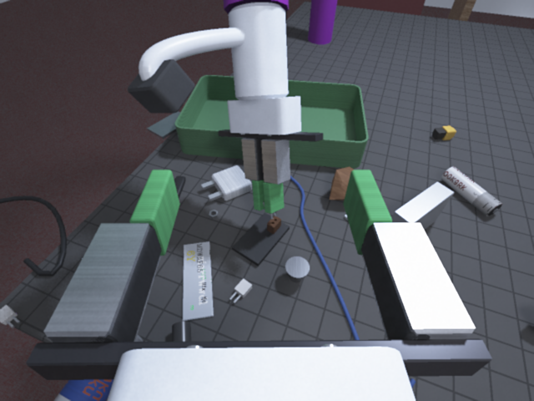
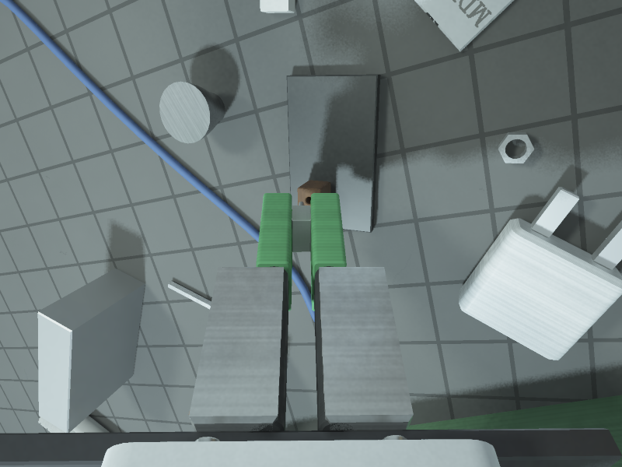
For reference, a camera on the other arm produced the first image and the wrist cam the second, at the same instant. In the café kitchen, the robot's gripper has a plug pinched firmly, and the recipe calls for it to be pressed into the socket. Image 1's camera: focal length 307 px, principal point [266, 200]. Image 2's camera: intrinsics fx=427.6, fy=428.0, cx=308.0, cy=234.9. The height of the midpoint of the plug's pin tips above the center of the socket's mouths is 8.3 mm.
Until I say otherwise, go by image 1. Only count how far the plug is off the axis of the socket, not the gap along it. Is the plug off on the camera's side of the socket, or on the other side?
the camera's side

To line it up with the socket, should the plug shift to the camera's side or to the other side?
the other side

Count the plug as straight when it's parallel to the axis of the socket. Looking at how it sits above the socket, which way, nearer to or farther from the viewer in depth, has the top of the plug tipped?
Away from the viewer

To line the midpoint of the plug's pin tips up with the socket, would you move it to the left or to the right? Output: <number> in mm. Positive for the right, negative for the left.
0.7
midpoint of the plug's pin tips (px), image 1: [273, 217]
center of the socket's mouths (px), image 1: [274, 221]
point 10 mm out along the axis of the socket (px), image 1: [274, 215]
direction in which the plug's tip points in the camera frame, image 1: [0.27, 0.81, 0.53]
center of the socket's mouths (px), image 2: [309, 207]
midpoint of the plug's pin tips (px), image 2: [301, 210]
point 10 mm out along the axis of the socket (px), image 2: [299, 214]
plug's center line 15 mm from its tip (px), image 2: [301, 226]
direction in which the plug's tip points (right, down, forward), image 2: [-0.02, -0.40, 0.91]
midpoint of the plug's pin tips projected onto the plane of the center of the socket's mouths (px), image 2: [309, 204]
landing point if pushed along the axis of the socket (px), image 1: [273, 221]

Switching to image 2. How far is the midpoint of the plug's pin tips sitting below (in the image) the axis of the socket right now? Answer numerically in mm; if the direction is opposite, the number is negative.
-1.2
